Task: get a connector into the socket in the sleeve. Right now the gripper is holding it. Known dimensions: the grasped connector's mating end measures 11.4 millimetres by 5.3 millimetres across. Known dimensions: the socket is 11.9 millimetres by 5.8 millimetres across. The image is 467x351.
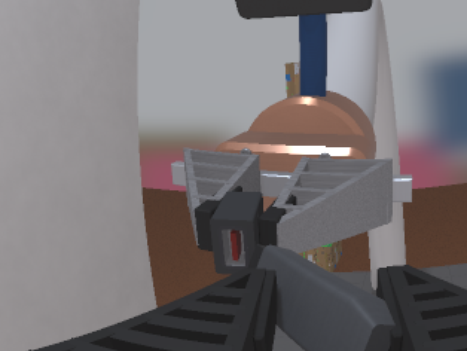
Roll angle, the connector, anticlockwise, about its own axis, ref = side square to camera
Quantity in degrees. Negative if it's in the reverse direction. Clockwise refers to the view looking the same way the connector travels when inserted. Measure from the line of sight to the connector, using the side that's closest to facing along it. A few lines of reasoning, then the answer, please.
Across its leading end, its midline runs from (250,282) to (264,245)
Square to the camera, that would run from (244,279) to (271,249)
So it's rolled about 23° anticlockwise
So: 23
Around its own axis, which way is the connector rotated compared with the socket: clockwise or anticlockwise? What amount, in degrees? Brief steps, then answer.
Across its leading end, its midline runs from (250,282) to (264,245)
Matched to the socket, that would run from (259,282) to (255,245)
So it's rolled about 26° clockwise
So: Clockwise, 26 degrees
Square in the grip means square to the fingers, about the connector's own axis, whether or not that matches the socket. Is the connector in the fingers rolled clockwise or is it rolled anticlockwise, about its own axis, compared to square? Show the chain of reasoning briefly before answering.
Across its leading end, its midline runs from (250,282) to (264,245)
Square in the fingers, that would run from (258,282) to (256,245)
So it's rolled about 24° clockwise
So: Clockwise
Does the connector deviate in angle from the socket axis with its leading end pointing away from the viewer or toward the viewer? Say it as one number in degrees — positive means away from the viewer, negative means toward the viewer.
18
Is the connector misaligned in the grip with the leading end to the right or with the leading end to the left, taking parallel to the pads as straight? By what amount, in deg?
Left, 32 degrees
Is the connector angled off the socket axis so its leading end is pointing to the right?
No
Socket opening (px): (233,248)
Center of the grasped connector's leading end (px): (257,264)
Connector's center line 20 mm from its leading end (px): (293,291)
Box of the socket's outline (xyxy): [221, 229, 245, 266]
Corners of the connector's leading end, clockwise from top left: (256,243), (273,248), (259,284), (242,280)
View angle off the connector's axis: 31 degrees
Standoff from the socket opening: 5.4 mm
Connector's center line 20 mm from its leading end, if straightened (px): (247,305)
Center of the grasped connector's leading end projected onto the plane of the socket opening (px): (260,255)
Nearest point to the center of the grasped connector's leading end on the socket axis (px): (230,257)
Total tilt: 31 degrees
